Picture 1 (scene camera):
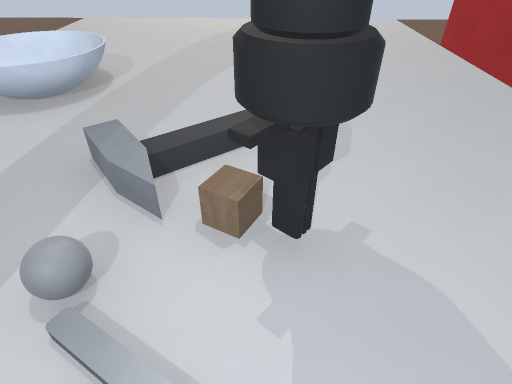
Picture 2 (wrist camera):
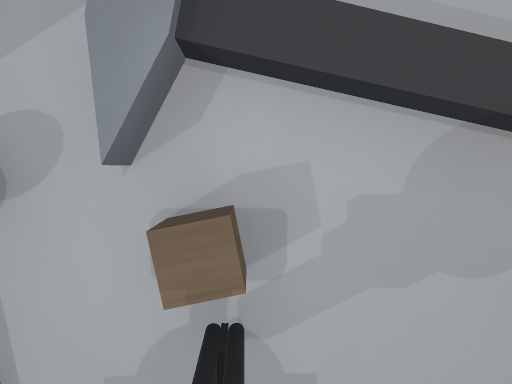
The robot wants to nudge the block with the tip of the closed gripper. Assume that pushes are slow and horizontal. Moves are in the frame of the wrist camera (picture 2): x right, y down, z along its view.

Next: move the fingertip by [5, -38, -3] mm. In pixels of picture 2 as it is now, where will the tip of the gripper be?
[234, 264]

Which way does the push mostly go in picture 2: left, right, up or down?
up

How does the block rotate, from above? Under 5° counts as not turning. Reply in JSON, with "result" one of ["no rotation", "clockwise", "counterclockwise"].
{"result": "counterclockwise"}

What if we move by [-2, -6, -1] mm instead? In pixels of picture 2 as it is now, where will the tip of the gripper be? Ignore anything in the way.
[219, 334]
